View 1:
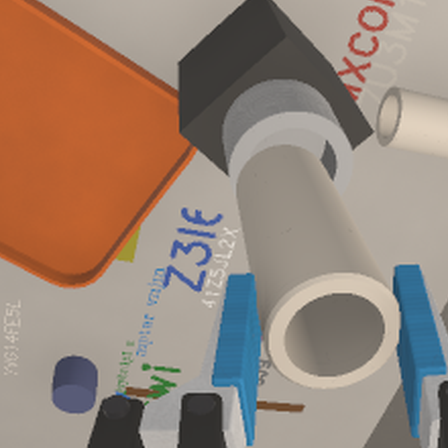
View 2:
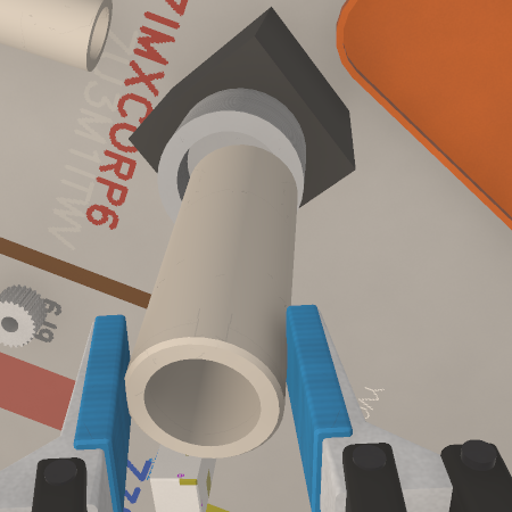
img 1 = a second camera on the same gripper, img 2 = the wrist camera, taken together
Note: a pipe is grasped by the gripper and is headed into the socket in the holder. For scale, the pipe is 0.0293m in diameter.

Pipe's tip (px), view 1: (282, 189)
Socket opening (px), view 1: (291, 169)
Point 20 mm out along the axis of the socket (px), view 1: (302, 201)
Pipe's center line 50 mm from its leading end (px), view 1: (310, 267)
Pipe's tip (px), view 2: (242, 195)
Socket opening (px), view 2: (229, 183)
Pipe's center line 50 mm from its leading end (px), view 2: (220, 307)
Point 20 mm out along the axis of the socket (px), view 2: (220, 209)
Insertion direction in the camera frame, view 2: [0.17, -0.41, 0.89]
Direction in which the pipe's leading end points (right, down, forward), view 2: [0.15, -0.54, 0.83]
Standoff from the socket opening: 11 mm
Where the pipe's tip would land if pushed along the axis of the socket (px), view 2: (246, 182)
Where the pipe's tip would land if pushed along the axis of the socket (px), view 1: (277, 172)
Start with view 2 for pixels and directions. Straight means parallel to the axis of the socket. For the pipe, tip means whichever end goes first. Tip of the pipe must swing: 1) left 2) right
2
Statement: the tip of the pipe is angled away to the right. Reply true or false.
false
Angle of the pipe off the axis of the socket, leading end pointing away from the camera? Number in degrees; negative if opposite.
-7.7
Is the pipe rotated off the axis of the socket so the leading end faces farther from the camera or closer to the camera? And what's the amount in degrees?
Closer, 7.7 deg
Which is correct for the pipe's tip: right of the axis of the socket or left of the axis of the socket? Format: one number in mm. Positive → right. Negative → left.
4
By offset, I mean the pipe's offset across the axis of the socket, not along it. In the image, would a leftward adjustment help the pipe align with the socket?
Yes
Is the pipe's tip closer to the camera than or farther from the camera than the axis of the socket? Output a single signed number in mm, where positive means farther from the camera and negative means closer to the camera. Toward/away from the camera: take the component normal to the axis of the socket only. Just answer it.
-2
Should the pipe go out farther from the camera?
Yes
